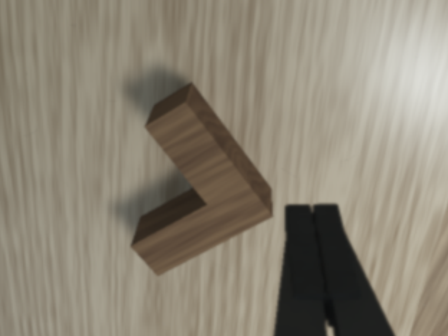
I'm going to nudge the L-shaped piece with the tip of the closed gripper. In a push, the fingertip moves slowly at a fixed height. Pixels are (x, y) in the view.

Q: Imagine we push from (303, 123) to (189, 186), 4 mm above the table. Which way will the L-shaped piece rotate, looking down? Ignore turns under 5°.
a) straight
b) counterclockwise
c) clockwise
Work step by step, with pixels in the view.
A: In the view, it goes mostly left.
The center of mass is at (201, 187). Projected to the push's height, it's at (203, 177).
The push's line passes through the center of mass.
Pushing left, through the center of mass, slides it with almost no turn.
Answer: a
